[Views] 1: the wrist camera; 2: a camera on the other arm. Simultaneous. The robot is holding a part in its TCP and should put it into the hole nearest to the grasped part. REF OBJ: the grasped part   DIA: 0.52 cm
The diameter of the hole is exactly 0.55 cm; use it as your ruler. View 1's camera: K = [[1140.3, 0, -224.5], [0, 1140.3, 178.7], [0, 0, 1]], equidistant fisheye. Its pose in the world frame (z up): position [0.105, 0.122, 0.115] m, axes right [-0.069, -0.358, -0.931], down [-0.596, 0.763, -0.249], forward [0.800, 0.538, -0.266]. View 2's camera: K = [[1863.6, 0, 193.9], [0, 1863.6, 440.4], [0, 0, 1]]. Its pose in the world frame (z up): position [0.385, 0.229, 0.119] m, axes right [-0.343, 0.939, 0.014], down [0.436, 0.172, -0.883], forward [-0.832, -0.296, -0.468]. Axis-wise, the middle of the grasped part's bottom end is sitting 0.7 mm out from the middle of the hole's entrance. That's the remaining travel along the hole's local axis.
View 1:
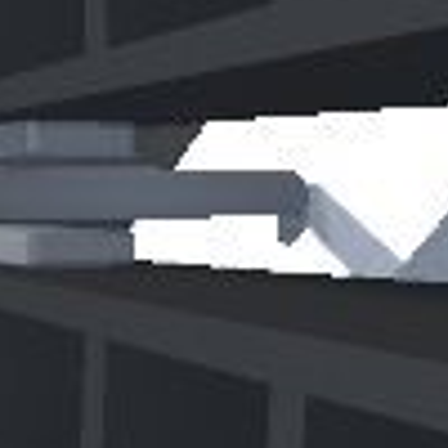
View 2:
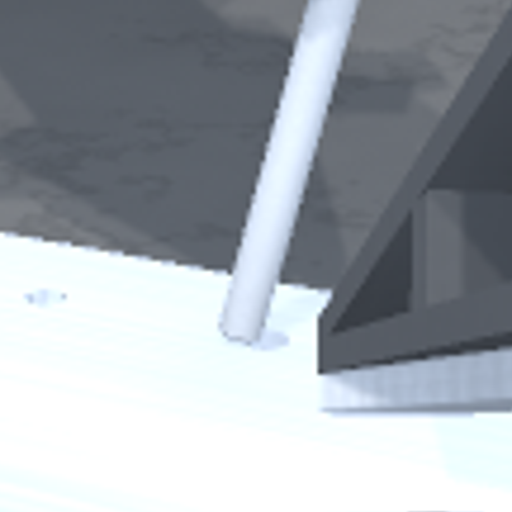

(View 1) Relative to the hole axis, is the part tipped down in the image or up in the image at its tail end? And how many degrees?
down, 14 deg
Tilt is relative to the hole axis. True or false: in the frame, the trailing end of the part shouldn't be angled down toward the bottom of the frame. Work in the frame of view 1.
True
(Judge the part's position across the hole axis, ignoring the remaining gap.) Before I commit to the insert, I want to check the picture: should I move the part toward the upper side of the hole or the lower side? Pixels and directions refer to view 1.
Move it toward the lower side in the picture.
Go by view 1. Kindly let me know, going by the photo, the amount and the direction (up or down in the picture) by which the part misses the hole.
Up, 3.2 mm
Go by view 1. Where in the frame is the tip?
(297, 194)
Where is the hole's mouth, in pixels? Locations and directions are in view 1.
(291, 222)
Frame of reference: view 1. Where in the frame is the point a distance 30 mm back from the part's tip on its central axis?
(74, 193)
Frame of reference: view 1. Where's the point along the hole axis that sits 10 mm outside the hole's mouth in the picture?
(227, 201)
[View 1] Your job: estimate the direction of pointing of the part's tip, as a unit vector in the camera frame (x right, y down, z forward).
[0.96, 0.01, 0.26]
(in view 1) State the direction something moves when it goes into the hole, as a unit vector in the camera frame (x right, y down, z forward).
[0.93, 0.25, 0.27]
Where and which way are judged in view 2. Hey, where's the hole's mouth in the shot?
(265, 339)
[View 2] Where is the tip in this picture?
(238, 335)
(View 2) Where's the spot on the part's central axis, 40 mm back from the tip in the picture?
(333, 1)
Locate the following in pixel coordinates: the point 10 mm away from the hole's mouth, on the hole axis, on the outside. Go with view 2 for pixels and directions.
(268, 260)
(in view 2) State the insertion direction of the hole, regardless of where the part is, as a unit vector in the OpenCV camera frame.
[-0.01, 0.88, 0.47]
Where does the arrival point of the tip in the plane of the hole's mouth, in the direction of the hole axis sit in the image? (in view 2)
(238, 340)
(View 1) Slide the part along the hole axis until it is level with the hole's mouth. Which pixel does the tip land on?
(301, 195)
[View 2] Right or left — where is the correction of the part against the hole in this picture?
Right
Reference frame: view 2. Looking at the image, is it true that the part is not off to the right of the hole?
Yes
